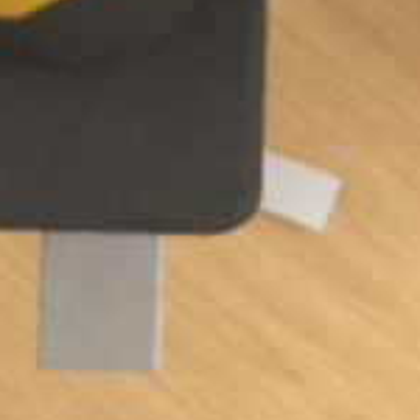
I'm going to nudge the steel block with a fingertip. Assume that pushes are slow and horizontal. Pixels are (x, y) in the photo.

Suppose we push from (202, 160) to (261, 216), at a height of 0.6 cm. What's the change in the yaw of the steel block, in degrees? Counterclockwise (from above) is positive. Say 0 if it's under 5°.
39
